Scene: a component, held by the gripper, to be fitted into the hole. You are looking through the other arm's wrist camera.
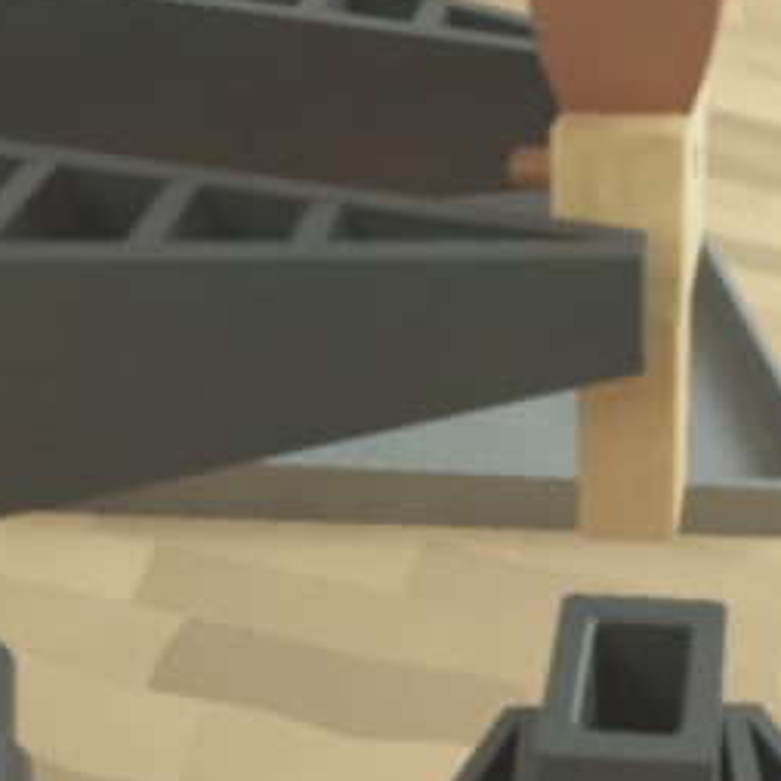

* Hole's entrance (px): [634, 672]
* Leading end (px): [633, 509]
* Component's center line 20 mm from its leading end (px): [634, 302]
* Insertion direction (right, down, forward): [0.02, 0.72, 0.69]
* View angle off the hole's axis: 46°
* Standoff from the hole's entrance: 12.7 mm
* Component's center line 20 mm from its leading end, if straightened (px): [630, 322]
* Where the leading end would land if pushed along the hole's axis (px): [635, 610]

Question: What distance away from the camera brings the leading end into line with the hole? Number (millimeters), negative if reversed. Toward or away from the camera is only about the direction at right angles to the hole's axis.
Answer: -9.1

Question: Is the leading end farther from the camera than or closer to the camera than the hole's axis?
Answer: Farther

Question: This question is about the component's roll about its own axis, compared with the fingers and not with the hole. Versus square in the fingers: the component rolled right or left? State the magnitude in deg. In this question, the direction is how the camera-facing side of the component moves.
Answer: 0°

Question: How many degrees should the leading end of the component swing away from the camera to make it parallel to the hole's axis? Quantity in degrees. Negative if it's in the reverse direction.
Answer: 12

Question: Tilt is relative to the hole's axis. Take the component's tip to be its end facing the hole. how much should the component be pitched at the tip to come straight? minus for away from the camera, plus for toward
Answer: -12°

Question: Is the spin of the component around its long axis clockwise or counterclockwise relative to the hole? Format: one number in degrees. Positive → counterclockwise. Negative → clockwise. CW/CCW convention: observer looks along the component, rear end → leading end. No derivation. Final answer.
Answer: 0

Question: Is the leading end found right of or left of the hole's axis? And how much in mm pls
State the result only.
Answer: 0.2 mm right
